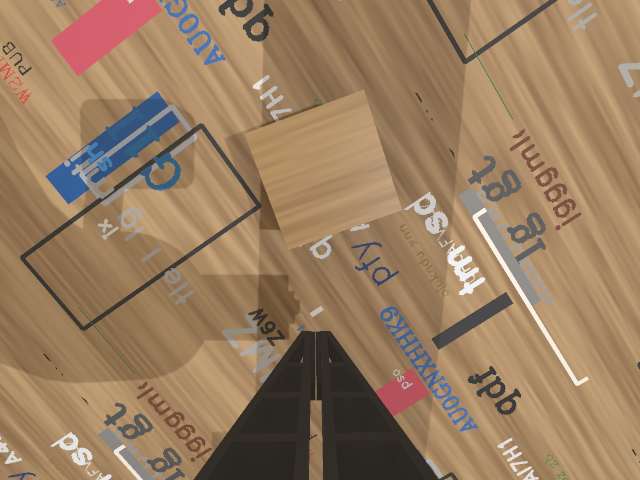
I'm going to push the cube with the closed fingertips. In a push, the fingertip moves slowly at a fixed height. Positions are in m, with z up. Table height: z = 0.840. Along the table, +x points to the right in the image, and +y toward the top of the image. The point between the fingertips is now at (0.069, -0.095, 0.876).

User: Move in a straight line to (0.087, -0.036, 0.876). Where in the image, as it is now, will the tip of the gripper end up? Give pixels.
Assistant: (364, 184)

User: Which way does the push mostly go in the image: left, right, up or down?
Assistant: up

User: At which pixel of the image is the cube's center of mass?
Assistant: (323, 172)

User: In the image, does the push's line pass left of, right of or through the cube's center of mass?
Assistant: Right of it

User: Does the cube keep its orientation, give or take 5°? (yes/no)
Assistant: no

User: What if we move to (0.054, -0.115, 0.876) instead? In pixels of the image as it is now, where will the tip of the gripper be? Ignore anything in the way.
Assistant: (277, 385)

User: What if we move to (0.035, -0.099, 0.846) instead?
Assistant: (243, 318)

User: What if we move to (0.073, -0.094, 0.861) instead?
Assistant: (326, 319)

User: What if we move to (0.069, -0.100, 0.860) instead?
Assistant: (315, 333)

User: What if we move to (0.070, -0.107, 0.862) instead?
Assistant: (318, 351)

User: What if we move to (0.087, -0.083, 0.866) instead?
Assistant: (360, 300)

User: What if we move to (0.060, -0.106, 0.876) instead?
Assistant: (294, 363)
